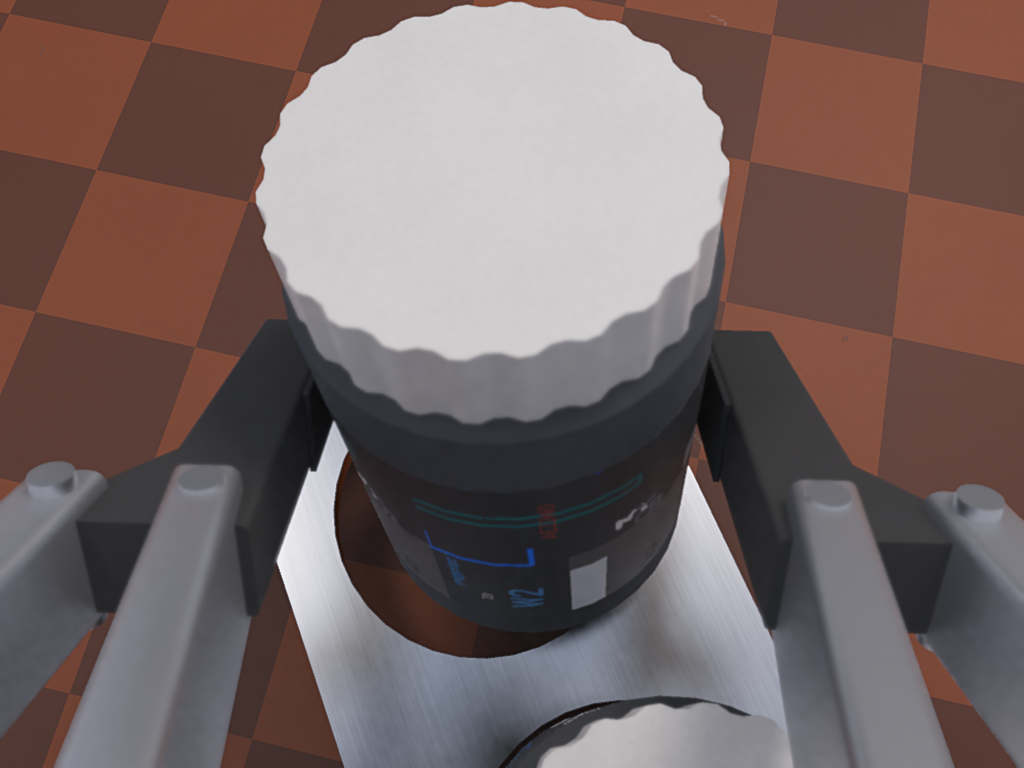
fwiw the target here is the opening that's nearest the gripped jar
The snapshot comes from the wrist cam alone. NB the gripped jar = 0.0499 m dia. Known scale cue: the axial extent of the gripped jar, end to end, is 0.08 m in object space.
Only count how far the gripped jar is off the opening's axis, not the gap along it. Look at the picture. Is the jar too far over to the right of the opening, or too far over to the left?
right
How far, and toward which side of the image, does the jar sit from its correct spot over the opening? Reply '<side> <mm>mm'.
right 8mm
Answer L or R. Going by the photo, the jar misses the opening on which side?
R
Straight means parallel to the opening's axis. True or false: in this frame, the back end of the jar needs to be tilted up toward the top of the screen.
False
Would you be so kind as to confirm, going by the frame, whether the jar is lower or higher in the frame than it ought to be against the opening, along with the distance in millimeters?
Higher, 1 mm
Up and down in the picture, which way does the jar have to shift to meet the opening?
Down
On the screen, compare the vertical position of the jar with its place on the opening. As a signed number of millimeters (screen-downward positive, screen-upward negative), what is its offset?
-1 mm
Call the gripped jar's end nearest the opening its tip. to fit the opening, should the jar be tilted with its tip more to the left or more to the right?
left
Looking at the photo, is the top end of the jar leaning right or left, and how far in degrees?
Left, 4°
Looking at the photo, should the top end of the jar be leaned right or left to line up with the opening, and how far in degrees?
Right, 4°
